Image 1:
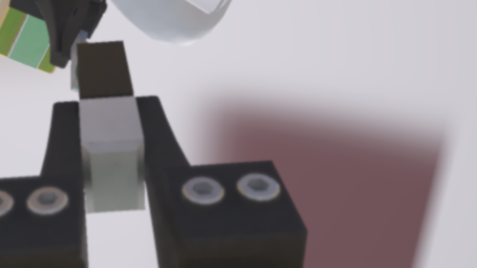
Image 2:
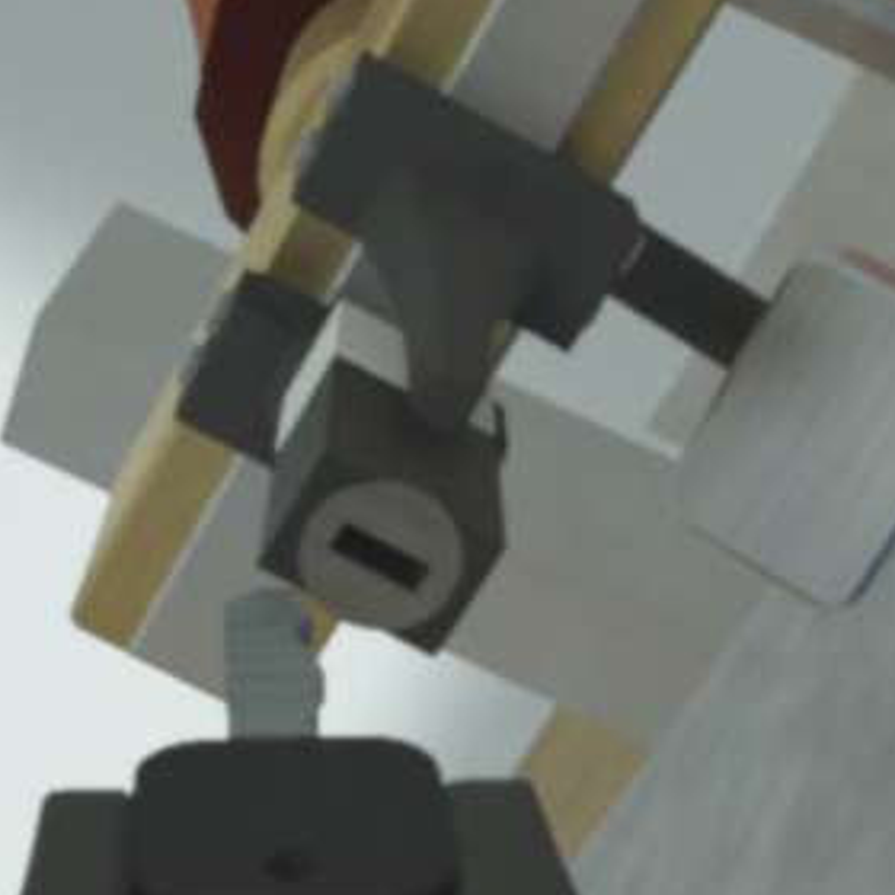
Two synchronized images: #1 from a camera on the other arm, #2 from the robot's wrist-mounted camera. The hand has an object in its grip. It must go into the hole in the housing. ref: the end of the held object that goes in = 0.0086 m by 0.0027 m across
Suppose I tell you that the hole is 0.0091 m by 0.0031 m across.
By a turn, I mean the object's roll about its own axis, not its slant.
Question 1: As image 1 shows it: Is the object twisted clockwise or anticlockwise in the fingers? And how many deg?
0 deg
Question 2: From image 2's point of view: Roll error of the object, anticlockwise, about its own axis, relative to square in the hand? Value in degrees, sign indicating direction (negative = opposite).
0
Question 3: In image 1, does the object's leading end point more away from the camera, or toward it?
toward
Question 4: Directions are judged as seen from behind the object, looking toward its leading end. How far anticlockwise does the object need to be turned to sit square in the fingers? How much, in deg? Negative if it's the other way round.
0
